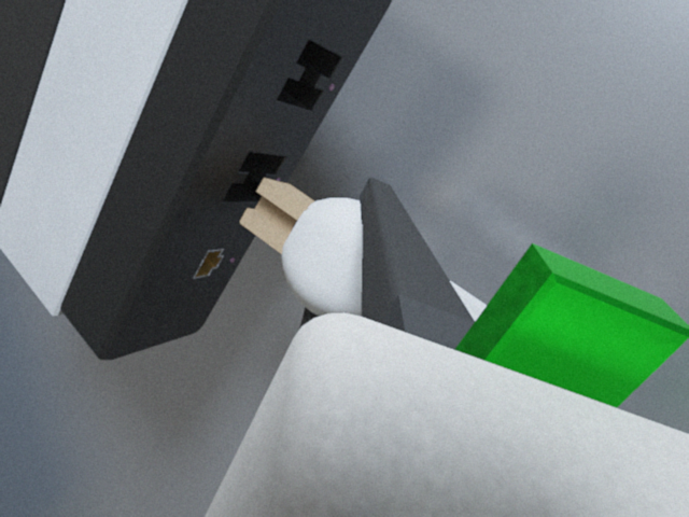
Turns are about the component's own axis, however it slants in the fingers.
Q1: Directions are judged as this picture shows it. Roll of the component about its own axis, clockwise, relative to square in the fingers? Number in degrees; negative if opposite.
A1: 16

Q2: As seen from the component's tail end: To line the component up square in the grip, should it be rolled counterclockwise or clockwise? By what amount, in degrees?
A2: 16° counterclockwise
